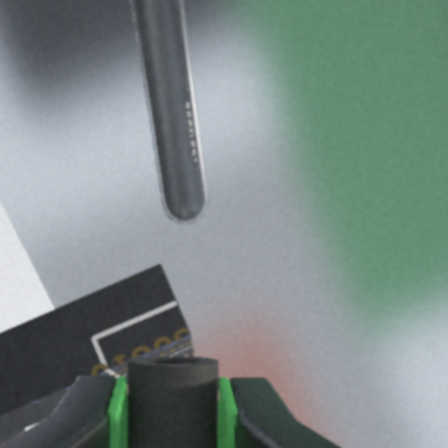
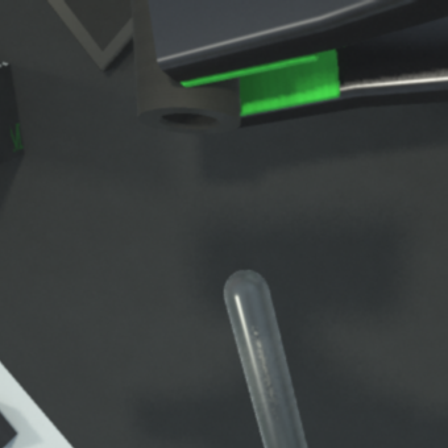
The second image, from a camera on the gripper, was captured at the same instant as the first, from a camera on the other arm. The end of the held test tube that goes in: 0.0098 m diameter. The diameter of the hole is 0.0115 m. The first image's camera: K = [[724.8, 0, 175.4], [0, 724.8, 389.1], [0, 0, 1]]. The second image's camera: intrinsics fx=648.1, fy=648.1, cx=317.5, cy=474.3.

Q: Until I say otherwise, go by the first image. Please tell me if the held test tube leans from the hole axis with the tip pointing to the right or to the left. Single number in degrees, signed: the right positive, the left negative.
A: 9.1
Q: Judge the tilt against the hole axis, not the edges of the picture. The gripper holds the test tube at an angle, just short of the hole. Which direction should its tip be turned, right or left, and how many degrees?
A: Left, 9.1 degrees
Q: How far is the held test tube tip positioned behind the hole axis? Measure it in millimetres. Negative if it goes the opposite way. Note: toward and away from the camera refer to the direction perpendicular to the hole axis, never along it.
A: -11.4
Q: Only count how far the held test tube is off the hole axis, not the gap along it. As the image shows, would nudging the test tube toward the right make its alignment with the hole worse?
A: Yes
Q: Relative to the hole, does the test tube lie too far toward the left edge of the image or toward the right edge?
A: It lies too far toward the right edge.
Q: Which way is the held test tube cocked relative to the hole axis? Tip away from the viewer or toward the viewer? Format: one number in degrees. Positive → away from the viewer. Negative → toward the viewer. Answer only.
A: 11.6
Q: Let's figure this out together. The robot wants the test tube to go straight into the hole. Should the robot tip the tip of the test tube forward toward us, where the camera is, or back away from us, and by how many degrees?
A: Forward toward us, 11.6 degrees.
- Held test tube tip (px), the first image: (188, 223)
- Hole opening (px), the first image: (173, 360)
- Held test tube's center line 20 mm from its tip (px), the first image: (174, 122)
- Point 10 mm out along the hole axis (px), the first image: (173, 316)
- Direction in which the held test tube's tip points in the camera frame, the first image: [0.15, 0.93, 0.34]
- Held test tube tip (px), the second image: (240, 270)
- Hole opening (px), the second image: (189, 121)
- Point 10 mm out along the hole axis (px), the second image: (191, 173)
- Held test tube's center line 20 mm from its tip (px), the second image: (264, 361)
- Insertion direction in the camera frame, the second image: [0.01, -0.96, -0.26]
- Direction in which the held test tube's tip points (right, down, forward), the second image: [-0.22, -0.90, -0.37]
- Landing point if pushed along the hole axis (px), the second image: (237, 115)
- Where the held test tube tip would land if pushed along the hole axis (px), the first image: (186, 366)
